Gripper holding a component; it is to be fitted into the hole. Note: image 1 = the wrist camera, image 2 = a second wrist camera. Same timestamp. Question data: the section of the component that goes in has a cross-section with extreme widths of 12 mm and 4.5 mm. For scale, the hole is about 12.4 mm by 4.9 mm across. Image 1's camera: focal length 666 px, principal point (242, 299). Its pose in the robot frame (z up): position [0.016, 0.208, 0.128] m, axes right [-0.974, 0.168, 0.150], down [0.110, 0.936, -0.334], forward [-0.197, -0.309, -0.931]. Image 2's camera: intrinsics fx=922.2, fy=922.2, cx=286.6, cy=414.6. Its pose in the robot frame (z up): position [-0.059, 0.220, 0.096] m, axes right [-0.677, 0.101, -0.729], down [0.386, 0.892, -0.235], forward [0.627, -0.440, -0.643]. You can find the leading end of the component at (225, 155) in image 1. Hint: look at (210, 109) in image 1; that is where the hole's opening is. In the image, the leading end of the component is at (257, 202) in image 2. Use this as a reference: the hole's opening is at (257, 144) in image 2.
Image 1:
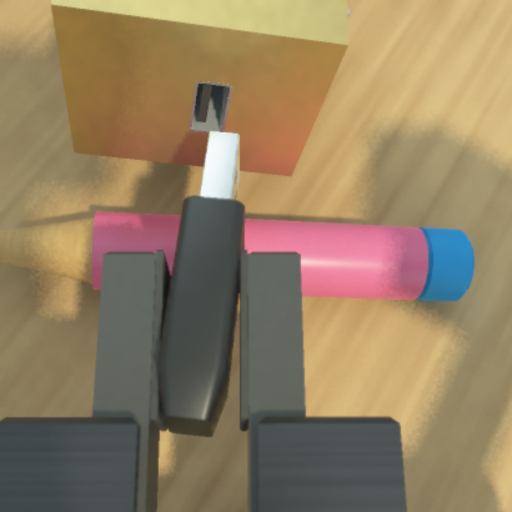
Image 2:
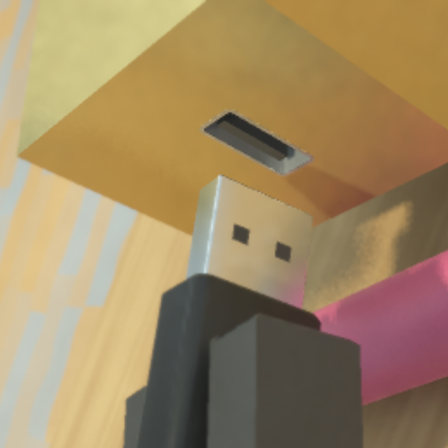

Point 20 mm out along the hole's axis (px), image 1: (203, 221)
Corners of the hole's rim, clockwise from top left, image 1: (198, 82), (230, 86), (220, 133), (191, 129)
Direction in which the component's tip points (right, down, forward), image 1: [0.10, -0.92, 0.39]
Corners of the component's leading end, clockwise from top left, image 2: (199, 188), (220, 172), (314, 215), (291, 228)
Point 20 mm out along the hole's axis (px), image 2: (248, 305)
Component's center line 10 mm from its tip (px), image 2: (245, 287)
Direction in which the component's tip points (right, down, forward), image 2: [0.12, -0.95, 0.27]
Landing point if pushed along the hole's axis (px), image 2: (261, 128)
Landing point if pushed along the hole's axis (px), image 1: (227, 104)
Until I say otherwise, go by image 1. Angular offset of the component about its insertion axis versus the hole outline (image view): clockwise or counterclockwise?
counterclockwise
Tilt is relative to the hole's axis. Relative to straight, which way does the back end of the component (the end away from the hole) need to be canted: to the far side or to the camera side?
Far side
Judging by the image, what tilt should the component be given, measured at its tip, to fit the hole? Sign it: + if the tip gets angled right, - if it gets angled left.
-4°
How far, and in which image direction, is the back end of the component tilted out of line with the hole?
4° to the left
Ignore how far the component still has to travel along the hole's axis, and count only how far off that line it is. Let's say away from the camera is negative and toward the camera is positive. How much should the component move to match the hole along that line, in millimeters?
-1.5 mm
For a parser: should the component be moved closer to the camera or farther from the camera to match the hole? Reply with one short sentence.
It should be moved farther from the camera.
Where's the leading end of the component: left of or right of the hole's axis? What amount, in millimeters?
2.7 mm right
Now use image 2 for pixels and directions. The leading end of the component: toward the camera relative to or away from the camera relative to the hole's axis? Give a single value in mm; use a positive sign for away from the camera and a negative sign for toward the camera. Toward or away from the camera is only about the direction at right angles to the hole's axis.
-3.1
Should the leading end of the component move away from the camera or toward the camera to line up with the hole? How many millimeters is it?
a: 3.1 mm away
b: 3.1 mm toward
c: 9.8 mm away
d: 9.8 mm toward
a
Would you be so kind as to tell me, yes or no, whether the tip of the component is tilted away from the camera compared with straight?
No
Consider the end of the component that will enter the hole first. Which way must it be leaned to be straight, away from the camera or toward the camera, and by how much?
Away from the camera, 2°
